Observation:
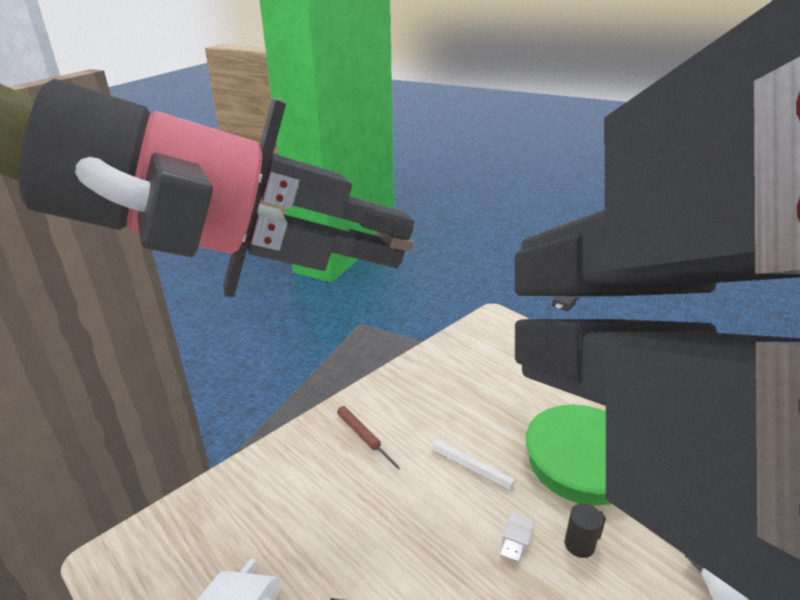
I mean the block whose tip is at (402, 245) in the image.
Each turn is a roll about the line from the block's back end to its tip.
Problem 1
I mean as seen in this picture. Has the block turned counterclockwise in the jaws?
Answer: Yes
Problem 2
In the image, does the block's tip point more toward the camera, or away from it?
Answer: Toward
